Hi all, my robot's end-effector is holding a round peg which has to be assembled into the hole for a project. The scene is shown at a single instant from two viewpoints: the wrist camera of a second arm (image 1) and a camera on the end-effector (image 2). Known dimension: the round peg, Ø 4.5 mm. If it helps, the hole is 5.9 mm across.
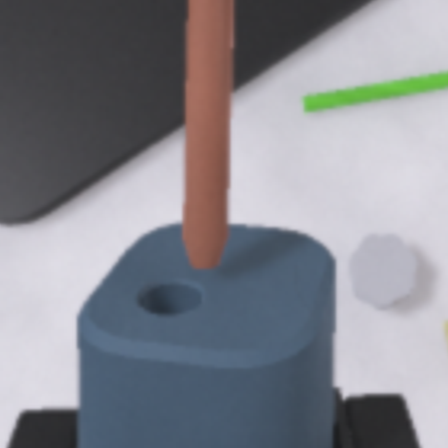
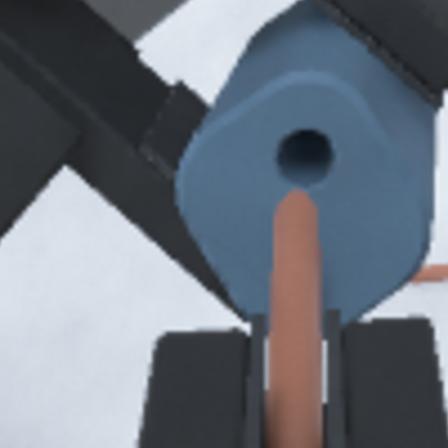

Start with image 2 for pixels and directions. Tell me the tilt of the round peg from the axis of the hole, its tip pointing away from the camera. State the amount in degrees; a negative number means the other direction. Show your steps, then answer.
If it were straight, the round peg would be seen about 22° from end-on
It's seen about 28° from end-on
Its rear end leans 28 - 22 = 6° away from the camera, so its tip points towards the camera
Final answer: -6
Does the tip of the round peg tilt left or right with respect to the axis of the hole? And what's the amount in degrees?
Left, 9°
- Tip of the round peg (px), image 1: (204, 264)
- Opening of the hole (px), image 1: (171, 296)
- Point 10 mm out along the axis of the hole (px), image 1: (171, 195)
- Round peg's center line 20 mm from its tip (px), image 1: (209, 57)
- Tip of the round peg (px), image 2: (296, 202)
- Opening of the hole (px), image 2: (305, 159)
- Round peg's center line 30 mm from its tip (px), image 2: (295, 401)
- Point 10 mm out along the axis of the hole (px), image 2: (293, 197)
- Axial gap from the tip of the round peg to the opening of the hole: 2.1 mm
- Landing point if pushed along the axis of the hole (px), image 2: (298, 194)
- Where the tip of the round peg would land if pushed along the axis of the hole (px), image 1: (204, 284)
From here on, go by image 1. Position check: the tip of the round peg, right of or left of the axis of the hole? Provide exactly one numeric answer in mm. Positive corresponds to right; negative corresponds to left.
3.2
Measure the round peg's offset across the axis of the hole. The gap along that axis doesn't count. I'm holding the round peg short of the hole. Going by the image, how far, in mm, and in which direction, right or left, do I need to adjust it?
3.2 mm, left
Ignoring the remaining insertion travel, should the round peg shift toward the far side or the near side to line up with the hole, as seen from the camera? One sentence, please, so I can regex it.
It should shift toward the near side.
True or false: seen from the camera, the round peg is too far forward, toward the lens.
False
